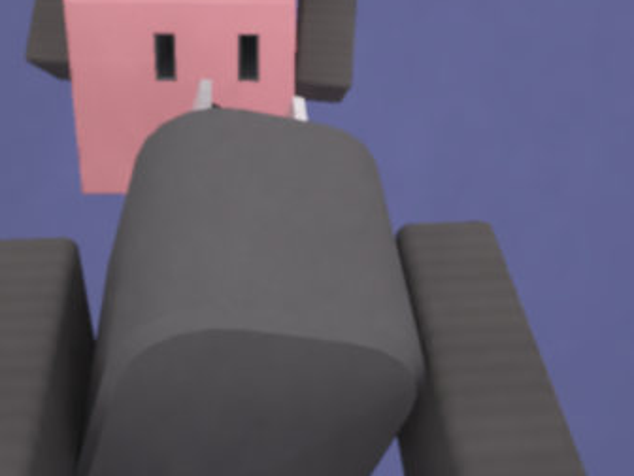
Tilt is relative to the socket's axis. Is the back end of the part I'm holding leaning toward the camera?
No.
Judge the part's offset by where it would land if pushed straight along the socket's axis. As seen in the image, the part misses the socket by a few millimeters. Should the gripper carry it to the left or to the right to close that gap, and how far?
To the left, 5.2 mm
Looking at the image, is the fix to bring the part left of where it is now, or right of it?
The fix is to bring it left.
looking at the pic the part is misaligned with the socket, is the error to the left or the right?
to the right
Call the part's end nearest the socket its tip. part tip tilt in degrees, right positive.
-5
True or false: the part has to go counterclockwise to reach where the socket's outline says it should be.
True.
